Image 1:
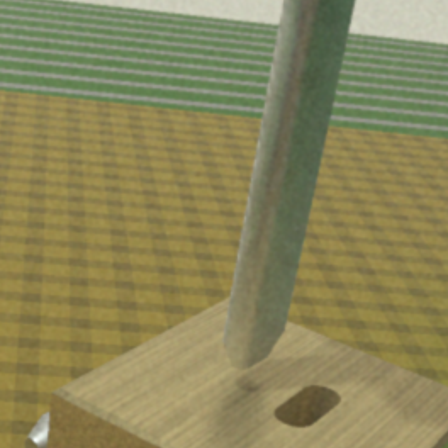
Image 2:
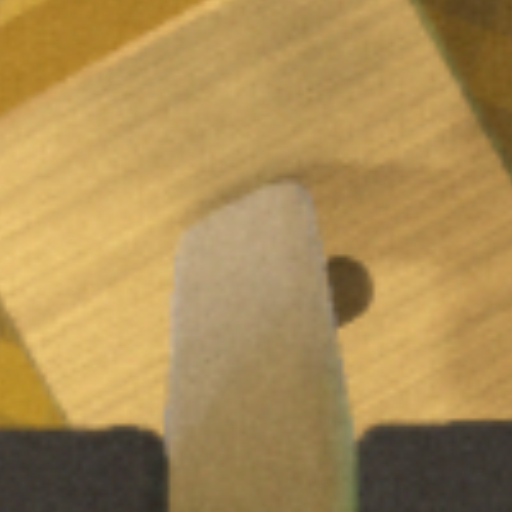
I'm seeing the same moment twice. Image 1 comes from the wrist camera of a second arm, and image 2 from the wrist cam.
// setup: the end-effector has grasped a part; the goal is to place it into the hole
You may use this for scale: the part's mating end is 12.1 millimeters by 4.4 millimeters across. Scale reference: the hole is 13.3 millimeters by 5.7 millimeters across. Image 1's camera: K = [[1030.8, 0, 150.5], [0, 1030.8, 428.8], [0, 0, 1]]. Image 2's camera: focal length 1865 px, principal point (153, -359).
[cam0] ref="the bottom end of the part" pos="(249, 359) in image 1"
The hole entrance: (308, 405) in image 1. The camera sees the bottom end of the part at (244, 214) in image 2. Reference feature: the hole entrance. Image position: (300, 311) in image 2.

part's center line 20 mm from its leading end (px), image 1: (276, 224)
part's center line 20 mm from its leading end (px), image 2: (248, 300)
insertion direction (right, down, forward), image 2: [0.03, 0.00, 1.00]
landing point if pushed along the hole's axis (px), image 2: (243, 204)
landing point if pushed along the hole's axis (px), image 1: (245, 376)
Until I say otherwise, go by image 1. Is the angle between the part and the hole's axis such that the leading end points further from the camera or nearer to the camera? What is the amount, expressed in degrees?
0.4° further
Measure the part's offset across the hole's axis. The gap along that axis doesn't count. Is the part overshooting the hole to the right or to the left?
left
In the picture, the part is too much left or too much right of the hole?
Too much left
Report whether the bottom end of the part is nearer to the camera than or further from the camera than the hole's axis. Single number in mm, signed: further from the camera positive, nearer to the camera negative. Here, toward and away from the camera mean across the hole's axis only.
+4.3
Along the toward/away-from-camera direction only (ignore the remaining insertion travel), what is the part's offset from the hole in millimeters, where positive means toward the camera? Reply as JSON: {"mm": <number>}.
{"mm": -4.3}
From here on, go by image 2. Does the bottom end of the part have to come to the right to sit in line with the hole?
yes
